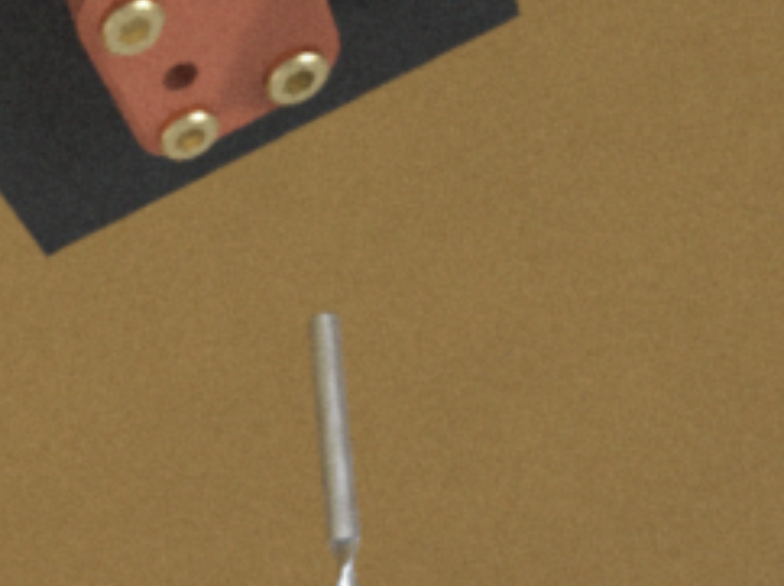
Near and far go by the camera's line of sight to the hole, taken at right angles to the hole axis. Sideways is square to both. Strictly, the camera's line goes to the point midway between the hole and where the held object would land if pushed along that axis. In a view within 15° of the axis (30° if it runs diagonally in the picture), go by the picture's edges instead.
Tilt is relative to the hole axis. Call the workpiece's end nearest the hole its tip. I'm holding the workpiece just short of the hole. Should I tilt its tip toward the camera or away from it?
Away from the camera.
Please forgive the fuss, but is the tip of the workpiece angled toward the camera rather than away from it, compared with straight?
Yes
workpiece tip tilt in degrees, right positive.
14
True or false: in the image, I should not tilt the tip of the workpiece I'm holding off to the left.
False
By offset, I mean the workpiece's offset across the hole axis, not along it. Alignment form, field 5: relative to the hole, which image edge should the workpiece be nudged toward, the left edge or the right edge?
Left edge
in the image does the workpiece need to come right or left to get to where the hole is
left
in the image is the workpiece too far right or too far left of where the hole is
too far right
